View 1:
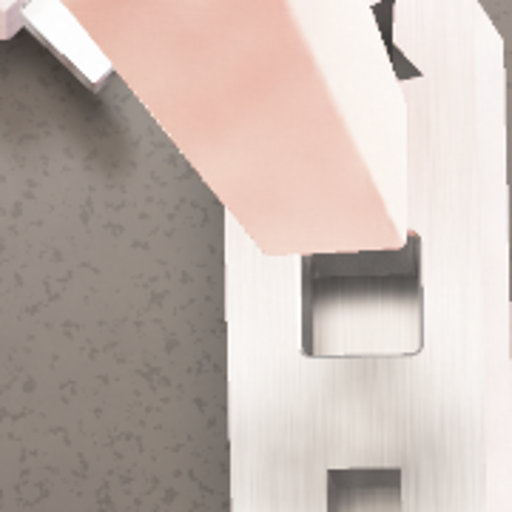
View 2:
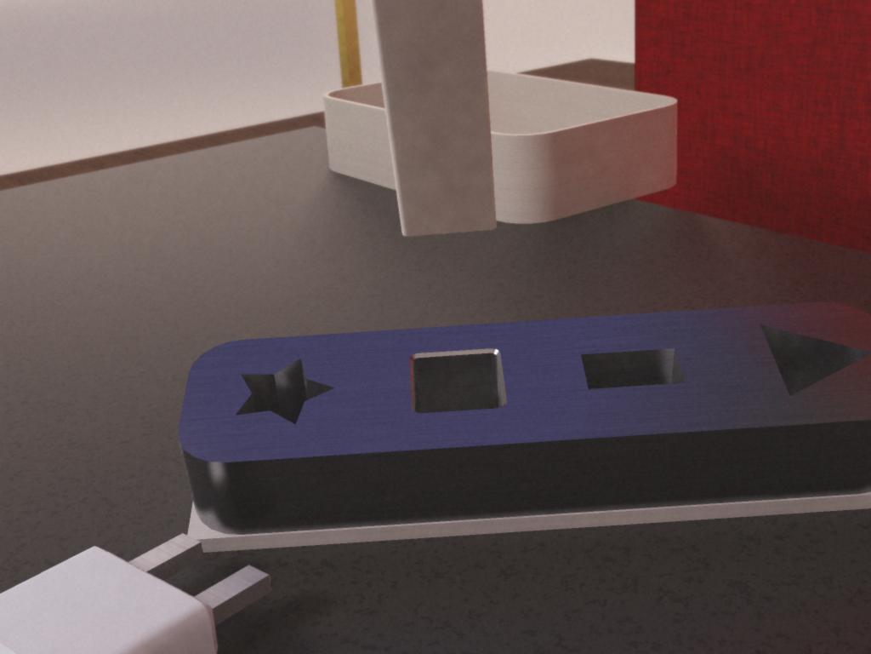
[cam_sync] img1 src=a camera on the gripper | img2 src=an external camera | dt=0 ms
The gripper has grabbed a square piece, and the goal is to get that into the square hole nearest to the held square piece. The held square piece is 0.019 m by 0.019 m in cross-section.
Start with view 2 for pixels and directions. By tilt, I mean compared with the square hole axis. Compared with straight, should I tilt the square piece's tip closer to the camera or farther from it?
Closer to the camera.

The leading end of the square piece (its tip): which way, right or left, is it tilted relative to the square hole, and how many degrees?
Right, 2.0°
